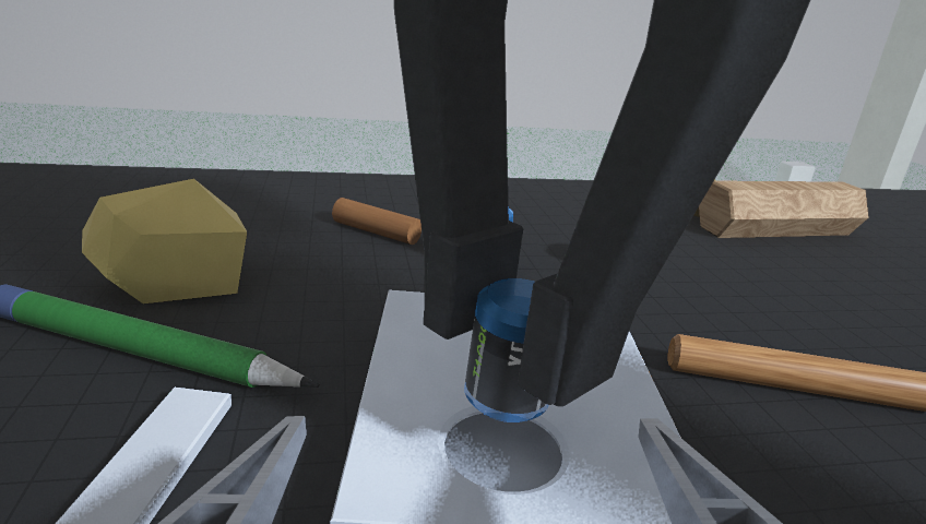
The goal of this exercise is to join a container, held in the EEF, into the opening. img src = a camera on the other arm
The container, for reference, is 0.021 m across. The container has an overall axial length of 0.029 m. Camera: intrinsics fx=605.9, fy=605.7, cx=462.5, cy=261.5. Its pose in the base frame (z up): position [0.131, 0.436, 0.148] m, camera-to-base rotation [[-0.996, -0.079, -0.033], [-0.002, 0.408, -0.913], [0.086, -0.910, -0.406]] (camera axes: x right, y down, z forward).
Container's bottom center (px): [505, 399]
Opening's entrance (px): [503, 444]
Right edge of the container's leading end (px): [540, 405]
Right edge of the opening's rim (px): [562, 454]
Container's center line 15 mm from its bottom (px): [515, 348]
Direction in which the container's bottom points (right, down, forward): [-0.12, 0.89, 0.43]
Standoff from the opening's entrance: 11.1 mm
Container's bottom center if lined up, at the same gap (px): [509, 408]
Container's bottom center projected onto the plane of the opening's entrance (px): [500, 434]
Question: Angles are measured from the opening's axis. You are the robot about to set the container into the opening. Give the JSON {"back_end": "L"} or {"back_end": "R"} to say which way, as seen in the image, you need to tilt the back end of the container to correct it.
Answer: {"back_end": "L"}
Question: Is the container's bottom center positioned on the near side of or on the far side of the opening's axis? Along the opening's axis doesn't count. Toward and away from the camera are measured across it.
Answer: Far side
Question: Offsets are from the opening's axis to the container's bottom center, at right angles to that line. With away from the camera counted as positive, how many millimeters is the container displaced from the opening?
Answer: 3.4 mm
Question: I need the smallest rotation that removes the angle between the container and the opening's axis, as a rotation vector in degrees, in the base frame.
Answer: [2, 2, 0]
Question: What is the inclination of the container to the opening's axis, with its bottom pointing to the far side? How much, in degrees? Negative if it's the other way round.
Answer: 1
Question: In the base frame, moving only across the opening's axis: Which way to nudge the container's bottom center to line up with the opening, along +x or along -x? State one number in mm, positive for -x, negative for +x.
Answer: 0.5
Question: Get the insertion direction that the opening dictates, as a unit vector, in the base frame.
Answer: [0.00, 0.00, -1.00]
